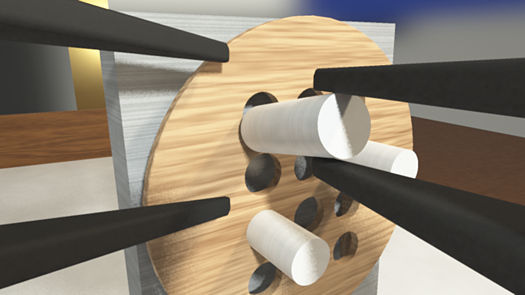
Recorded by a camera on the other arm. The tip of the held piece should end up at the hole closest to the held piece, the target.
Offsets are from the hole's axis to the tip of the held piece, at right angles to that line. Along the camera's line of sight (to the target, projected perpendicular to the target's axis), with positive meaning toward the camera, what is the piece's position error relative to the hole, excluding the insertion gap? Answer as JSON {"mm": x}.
{"mm": 2}
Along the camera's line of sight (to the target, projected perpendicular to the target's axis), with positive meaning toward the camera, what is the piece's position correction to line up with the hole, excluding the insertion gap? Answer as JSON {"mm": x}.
{"mm": -2}
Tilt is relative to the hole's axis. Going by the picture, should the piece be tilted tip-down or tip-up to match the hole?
tip-up
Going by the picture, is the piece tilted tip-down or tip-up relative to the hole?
tip-down
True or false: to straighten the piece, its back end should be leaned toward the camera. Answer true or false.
false
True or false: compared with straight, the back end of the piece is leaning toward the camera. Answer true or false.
true
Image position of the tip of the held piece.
(262, 128)
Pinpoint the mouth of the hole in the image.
(262, 114)
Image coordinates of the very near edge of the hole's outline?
(243, 109)
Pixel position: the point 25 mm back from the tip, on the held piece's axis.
(295, 127)
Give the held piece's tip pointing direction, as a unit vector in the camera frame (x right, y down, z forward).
[-0.46, -0.02, 0.89]
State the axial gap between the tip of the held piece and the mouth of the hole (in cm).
0.5
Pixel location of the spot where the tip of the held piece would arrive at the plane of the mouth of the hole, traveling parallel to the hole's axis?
(256, 127)
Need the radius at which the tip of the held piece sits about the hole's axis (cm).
0.6
